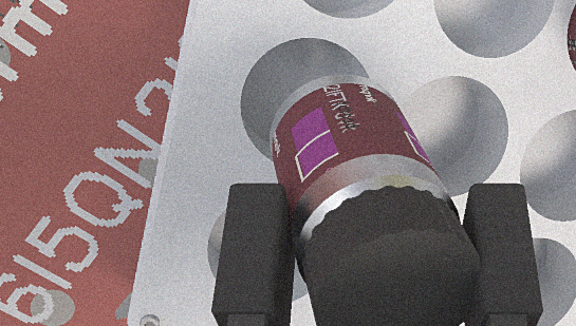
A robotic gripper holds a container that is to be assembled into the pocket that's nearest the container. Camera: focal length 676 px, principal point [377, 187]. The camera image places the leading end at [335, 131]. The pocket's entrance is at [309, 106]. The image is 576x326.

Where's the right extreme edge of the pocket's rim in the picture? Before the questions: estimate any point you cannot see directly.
[374, 102]
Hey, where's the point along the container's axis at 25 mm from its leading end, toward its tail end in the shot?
[359, 193]
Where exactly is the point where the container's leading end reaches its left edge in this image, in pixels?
[277, 135]
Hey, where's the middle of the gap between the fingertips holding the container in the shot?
[377, 216]
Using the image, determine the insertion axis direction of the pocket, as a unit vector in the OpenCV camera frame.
[-0.25, -0.32, 0.92]
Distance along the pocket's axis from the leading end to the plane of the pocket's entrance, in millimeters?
Hard to tell when looking along the axis: probably 0 to 17 mm. A side view would settle it.
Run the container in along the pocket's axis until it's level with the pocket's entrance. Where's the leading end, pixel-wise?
[327, 121]
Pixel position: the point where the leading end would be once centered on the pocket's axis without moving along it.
[315, 115]
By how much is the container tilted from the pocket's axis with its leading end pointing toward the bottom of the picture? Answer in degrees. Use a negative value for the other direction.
-16
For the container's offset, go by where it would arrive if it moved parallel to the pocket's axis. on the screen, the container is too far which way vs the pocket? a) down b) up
a
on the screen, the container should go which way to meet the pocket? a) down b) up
b
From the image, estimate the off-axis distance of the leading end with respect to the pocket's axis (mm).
6
